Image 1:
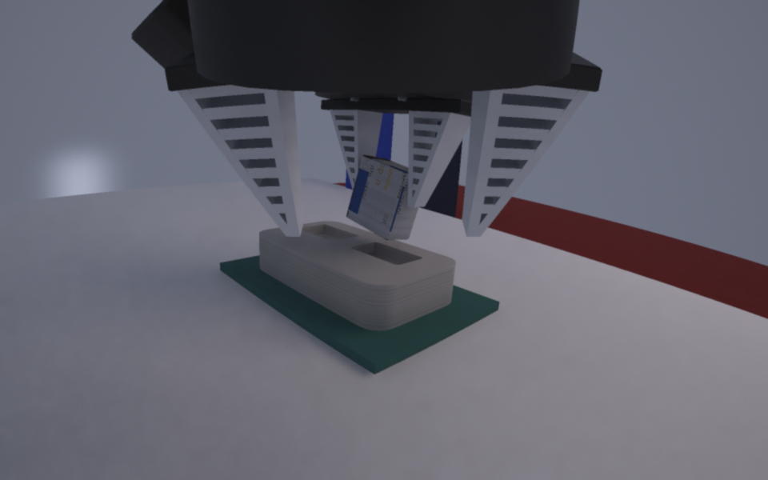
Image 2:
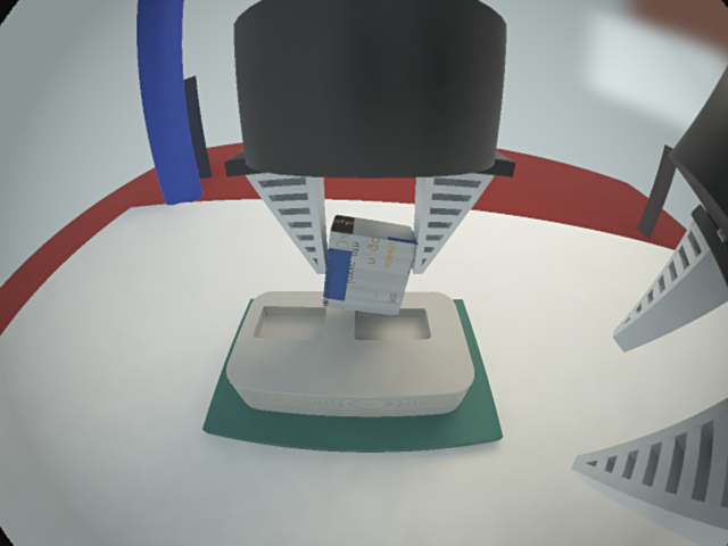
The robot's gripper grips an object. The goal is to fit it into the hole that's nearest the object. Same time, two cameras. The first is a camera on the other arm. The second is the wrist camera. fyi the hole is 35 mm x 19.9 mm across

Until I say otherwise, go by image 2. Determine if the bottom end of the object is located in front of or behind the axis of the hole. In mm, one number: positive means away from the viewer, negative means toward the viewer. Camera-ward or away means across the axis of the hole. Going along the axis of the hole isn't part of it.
6.2
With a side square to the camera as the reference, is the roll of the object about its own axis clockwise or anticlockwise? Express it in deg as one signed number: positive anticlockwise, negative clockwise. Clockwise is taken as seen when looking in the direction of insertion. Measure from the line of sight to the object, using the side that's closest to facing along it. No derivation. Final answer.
5.4
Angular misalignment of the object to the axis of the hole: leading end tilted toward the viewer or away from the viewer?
Toward
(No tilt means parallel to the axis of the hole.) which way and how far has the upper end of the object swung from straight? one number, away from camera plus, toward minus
+7.9°
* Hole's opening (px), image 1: (385, 252)
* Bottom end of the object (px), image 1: (376, 227)
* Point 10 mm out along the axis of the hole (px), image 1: (387, 233)
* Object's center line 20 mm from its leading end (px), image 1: (386, 193)
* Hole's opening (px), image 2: (391, 323)
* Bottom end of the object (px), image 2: (360, 299)
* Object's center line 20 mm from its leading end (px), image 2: (368, 261)
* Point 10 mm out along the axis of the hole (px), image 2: (393, 308)
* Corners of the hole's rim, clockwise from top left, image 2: (355, 308), (425, 307), (431, 339), (353, 340)
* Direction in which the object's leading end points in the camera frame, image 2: [-0.17, 0.84, 0.51]
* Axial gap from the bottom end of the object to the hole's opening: 9.0 mm
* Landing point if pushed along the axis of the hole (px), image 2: (361, 313)
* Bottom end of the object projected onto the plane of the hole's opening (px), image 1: (375, 243)
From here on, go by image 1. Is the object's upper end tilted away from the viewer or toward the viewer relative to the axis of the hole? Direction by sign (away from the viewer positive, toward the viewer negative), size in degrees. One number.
-1.5
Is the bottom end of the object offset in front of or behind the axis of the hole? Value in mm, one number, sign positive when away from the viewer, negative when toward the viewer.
14.8
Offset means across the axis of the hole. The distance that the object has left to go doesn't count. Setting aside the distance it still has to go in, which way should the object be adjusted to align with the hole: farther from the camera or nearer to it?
Nearer
